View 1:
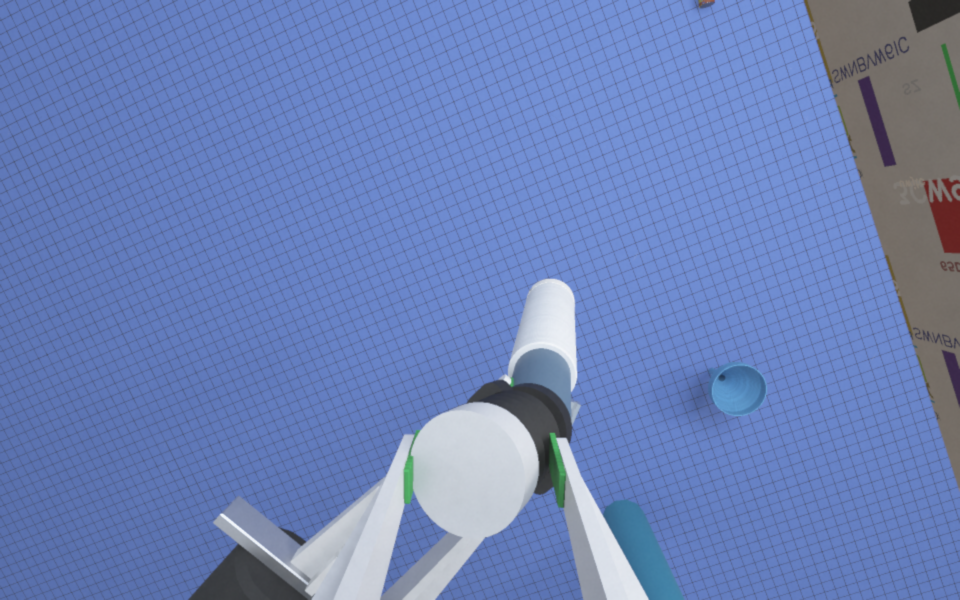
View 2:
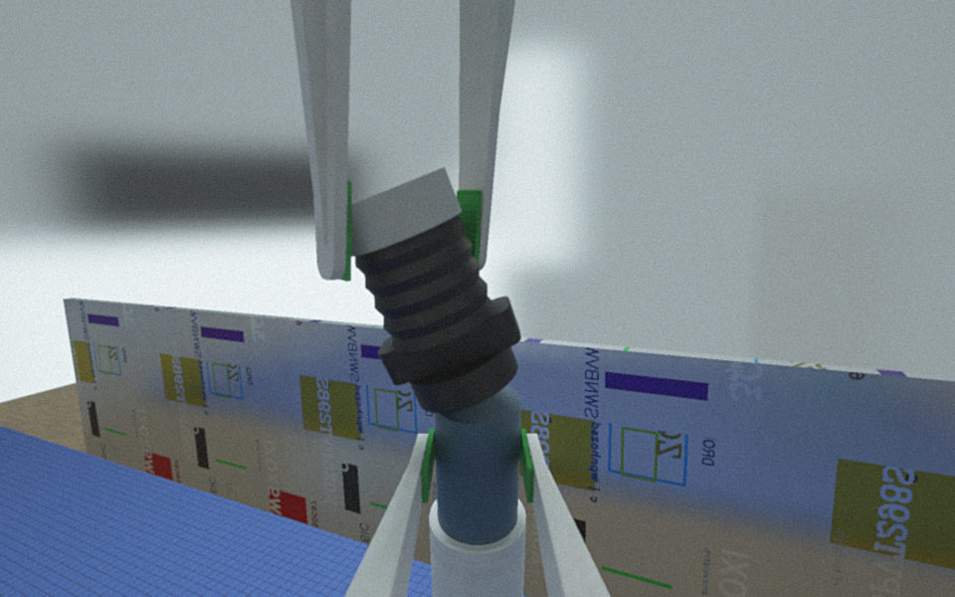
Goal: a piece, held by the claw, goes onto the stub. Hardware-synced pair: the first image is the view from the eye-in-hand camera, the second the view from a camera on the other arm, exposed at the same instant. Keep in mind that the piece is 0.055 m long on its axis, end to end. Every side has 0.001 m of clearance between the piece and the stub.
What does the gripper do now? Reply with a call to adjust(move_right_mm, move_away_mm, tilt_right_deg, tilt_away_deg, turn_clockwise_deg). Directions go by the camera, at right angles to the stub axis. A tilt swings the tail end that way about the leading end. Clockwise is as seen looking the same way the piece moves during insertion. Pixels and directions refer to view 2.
adjust(2.4, -0.1, 21, -4, 0)
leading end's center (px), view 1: (530, 425)
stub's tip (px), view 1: (536, 421)
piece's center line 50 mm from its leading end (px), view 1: (473, 467)
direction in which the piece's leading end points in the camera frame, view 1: [0.38, 0.01, 0.93]
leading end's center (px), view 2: (468, 383)
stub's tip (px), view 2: (477, 399)
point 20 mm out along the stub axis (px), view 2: (477, 333)
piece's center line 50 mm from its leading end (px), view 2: (395, 210)
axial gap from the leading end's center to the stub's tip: 0.0053 m
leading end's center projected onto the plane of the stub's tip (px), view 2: (468, 399)
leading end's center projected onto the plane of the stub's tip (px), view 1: (531, 417)
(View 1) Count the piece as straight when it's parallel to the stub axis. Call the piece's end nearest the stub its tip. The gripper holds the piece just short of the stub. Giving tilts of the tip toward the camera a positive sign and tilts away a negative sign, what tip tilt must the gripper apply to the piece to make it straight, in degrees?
+16°
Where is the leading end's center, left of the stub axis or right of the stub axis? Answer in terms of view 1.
left
